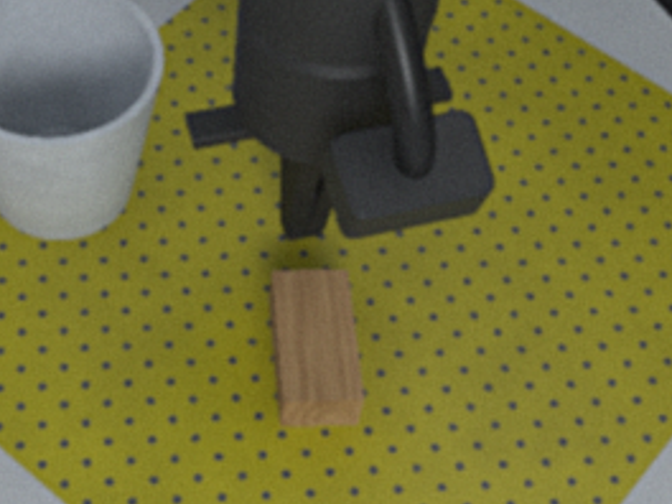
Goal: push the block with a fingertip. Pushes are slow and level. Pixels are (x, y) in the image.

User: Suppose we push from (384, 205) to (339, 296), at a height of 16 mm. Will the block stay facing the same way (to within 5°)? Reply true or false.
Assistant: true
